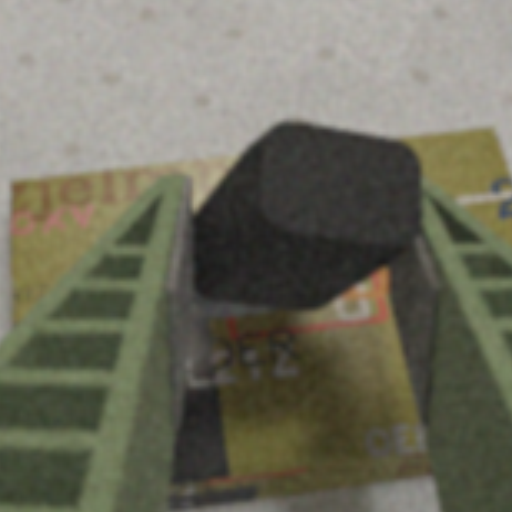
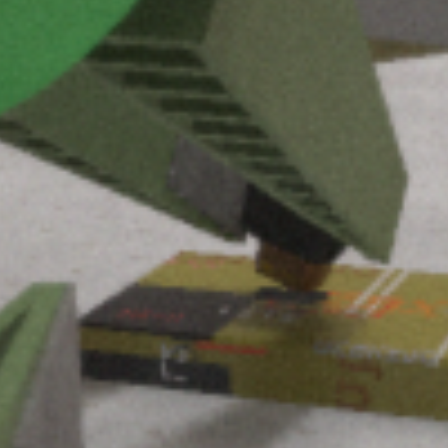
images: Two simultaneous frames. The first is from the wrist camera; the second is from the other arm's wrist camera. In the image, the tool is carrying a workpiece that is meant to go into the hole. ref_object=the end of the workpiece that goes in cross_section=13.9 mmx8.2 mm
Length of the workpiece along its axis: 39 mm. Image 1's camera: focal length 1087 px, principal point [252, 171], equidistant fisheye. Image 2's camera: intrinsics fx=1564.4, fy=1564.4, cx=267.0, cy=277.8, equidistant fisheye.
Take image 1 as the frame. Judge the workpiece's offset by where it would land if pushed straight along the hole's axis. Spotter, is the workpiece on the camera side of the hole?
Yes
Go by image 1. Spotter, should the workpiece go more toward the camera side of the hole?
No
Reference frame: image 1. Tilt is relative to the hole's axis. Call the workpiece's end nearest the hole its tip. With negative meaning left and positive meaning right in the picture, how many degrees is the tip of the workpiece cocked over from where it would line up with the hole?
-18°
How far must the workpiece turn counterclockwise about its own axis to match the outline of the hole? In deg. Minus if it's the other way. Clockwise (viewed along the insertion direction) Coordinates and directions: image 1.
8
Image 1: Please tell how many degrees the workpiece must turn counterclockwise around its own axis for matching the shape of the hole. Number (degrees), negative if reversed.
8
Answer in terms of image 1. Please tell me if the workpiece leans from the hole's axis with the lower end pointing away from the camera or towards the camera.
Away
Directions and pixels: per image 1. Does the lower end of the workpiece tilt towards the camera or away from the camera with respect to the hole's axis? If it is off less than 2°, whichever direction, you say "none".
Away
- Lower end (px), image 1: [239, 277]
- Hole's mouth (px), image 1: [239, 288]
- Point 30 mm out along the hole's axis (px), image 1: [235, 157]
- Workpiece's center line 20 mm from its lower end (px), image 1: [287, 234]
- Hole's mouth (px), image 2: [289, 295]
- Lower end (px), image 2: [287, 273]
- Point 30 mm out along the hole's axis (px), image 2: [289, 142]
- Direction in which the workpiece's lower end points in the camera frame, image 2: [-0.15, 0.77, 0.62]
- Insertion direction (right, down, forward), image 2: [0.00, 0.96, 0.27]
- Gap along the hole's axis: 4.6 mm
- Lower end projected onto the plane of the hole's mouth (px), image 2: [287, 297]
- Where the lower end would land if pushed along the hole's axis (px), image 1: [240, 294]
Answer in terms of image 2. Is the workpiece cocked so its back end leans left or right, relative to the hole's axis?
Right
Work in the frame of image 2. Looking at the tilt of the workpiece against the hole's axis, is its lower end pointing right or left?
Left
